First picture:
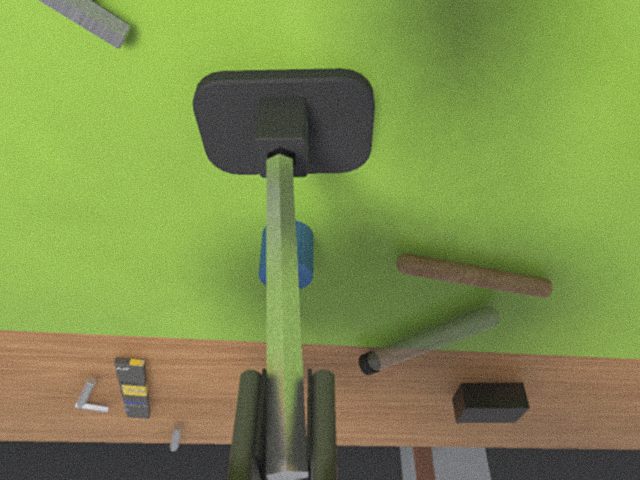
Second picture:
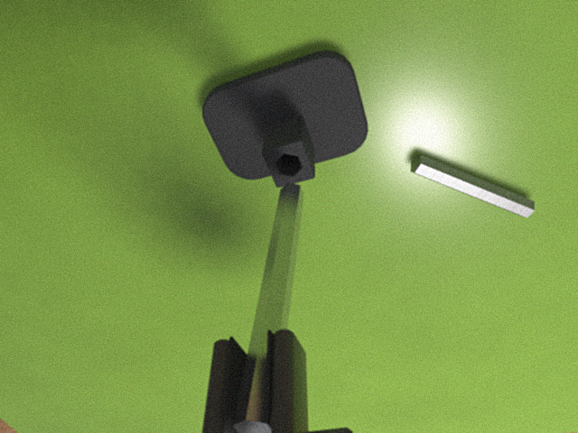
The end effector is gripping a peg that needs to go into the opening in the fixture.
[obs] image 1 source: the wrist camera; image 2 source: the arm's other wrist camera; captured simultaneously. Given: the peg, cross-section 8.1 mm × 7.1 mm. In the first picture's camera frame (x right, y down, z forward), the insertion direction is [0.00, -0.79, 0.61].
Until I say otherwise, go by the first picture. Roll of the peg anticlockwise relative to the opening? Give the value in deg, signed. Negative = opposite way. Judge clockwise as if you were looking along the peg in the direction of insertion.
-1
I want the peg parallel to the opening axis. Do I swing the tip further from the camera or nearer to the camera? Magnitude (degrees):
1° nearer
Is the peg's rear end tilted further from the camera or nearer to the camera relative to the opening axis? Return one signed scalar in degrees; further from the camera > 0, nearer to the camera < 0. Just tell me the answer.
-1
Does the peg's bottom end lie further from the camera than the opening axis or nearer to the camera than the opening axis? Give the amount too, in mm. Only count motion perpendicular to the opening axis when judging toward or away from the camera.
5.6 mm nearer
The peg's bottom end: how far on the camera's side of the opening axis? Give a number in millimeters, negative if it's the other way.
5.6
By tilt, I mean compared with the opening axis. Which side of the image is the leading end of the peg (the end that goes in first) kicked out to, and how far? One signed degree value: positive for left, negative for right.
4°
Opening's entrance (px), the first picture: (281, 159)
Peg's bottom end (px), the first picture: (279, 165)
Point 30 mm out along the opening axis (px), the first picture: (276, 240)
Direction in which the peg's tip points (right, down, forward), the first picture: [-0.07, -0.79, 0.61]
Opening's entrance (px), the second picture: (288, 165)
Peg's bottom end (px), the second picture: (292, 192)
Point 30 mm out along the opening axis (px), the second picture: (284, 220)
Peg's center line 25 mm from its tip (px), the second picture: (283, 242)
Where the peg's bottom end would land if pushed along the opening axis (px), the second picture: (292, 178)
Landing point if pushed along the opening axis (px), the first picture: (281, 145)
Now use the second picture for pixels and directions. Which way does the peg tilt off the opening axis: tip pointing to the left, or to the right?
Right
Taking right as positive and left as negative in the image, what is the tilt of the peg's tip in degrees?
4°
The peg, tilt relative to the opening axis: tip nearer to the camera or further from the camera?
Nearer
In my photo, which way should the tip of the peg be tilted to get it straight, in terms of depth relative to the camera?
Away from the camera
